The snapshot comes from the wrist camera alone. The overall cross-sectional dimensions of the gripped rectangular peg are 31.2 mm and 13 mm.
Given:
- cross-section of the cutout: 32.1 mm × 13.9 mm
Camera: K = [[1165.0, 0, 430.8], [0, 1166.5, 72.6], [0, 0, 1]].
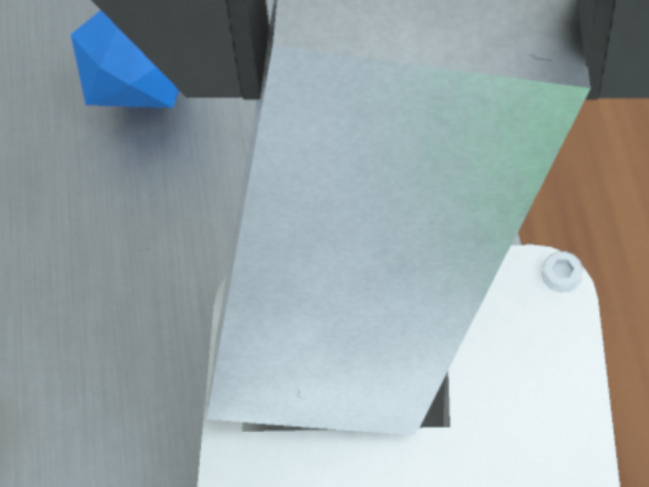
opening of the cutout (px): [347, 385]
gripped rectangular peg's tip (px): [314, 386]
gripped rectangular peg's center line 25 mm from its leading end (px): [340, 305]
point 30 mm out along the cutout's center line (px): [336, 305]
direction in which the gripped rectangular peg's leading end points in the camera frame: [-0.22, 0.64, 0.74]
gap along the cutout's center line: 5.6 mm
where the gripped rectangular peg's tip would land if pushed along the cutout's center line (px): [317, 399]
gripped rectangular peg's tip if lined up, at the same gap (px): [345, 372]

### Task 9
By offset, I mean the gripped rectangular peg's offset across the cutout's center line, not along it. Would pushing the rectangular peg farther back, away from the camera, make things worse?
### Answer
No

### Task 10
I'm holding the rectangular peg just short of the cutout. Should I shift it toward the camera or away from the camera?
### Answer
I should shift it away from the camera.

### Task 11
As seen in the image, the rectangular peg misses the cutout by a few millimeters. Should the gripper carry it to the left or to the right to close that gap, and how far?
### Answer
To the right, 5.0 mm

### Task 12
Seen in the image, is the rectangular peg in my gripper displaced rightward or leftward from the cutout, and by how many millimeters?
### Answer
Leftward, 5.0 mm

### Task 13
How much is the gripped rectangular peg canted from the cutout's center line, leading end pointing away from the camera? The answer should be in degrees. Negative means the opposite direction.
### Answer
-3

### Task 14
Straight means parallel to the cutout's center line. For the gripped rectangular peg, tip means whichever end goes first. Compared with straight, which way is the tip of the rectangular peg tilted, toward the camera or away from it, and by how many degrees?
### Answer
Toward the camera, 3°

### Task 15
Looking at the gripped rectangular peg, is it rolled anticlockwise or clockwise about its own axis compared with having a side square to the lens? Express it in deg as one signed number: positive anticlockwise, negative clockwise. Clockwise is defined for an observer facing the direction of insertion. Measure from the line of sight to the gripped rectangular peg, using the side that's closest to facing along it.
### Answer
14

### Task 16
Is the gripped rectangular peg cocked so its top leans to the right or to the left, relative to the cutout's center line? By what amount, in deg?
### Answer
13° right

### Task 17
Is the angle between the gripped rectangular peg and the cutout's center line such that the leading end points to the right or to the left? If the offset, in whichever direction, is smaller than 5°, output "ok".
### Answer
left
